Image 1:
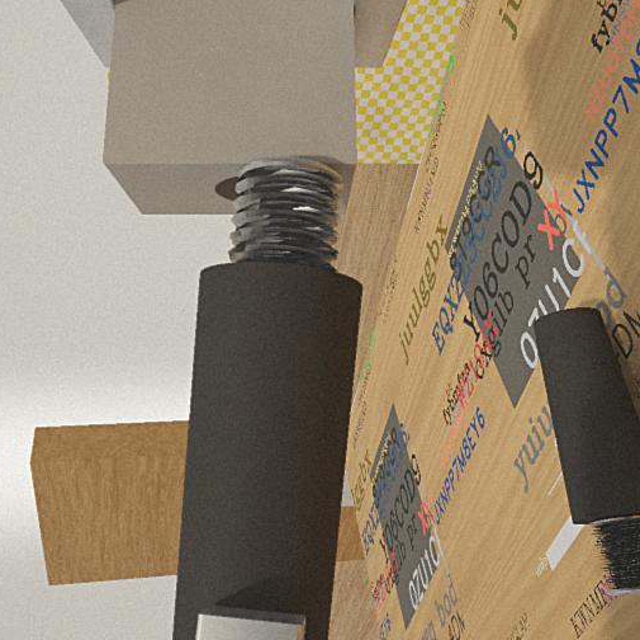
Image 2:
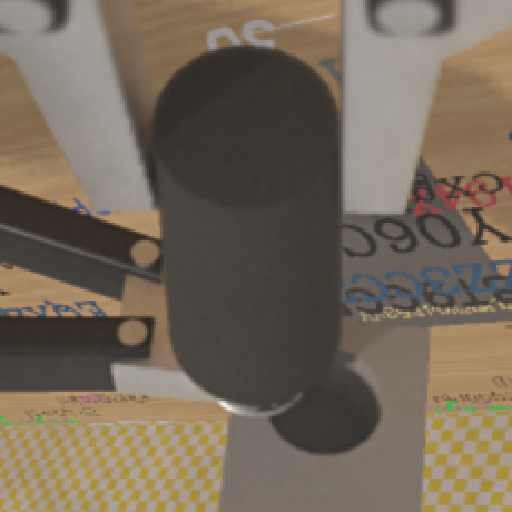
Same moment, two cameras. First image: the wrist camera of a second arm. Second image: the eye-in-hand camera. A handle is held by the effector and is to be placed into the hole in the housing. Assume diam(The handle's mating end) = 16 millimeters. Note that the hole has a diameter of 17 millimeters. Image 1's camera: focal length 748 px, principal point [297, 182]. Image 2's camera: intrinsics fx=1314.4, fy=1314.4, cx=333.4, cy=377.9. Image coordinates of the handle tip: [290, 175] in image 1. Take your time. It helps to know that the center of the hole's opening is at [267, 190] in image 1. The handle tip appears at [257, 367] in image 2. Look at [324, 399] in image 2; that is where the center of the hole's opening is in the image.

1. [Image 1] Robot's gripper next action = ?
Tilt the handle's tail end 5 degrees to the right, pivoting on its tip. Move the handle 3.4 mm to the left and 10.0 mm away from the viewer. Then slide it straight in.
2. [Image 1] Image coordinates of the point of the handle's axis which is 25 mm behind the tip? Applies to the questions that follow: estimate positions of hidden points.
[275, 348]
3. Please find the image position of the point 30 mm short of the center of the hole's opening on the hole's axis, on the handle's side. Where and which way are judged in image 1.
[265, 385]
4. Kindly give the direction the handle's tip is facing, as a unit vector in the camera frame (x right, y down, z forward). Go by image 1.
[0.08, -0.94, 0.33]
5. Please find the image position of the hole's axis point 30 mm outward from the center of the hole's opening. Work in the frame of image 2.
[341, 301]
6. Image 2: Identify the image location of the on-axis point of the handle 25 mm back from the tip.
[254, 296]
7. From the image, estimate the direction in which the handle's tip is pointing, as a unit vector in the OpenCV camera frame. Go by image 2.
[-0.04, 0.34, 0.94]
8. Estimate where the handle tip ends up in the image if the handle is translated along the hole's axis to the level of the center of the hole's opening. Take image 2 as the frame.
[257, 369]
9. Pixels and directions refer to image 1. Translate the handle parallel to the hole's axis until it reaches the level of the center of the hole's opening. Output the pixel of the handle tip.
[290, 170]
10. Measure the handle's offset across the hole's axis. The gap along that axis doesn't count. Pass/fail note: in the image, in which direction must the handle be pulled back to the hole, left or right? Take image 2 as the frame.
Right
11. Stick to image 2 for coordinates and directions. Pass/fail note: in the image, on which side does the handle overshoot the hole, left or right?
Left
